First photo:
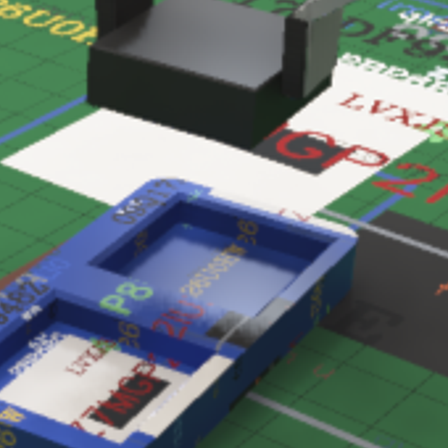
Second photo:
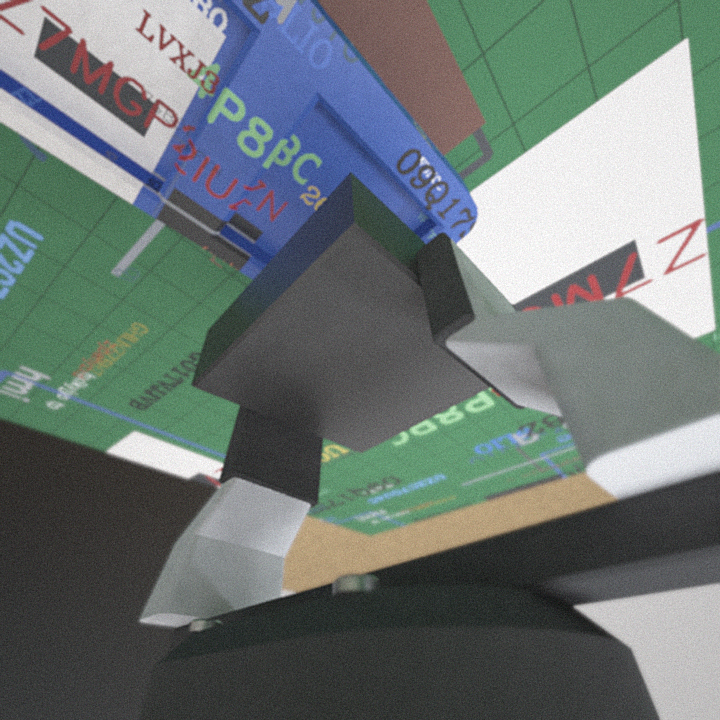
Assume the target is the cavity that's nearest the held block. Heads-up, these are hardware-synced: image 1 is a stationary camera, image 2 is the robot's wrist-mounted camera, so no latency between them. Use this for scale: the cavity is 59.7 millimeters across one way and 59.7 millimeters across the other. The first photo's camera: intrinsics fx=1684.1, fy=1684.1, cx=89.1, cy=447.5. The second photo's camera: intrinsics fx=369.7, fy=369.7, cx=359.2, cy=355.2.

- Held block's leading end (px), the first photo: (210, 96)
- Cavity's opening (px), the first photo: (214, 250)
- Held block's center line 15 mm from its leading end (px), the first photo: (214, 53)
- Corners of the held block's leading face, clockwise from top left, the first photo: (89, 105), (176, 48), (327, 89), (248, 151)
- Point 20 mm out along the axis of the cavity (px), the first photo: (217, 198)
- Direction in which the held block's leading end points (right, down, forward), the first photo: [-0.04, 0.81, 0.59]
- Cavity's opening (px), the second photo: (328, 232)
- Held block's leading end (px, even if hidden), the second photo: (355, 321)
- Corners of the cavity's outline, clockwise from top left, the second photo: (318, 102), (438, 227), (335, 314), (217, 236)
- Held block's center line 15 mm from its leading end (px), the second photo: (358, 361)
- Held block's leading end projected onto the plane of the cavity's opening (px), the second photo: (349, 226)
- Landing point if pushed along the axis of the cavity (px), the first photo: (201, 240)
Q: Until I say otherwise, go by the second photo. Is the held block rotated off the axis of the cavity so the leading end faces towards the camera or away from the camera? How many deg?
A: 1° towards
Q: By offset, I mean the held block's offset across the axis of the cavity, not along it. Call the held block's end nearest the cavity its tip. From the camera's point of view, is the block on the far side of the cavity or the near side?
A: The near side
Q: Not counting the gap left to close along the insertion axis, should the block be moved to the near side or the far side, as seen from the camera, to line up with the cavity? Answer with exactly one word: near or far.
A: far
